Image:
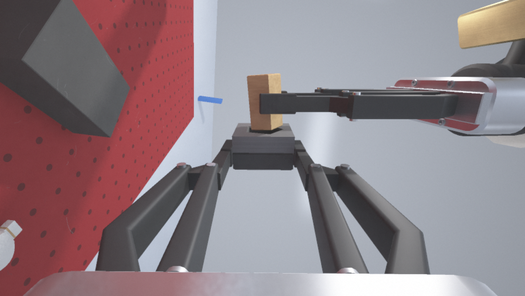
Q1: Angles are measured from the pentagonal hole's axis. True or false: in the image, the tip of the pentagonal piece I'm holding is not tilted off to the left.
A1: True

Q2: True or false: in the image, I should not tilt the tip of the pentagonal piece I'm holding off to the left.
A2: False

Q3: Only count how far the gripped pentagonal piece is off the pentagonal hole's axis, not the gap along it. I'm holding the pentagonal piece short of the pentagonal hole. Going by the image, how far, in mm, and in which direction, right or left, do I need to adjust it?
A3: 1.6 mm, left

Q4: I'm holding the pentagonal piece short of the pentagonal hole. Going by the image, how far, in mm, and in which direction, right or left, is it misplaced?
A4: 1.6 mm, right

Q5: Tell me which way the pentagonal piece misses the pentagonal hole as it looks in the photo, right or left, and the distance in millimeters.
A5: Right, 1.6 millimeters
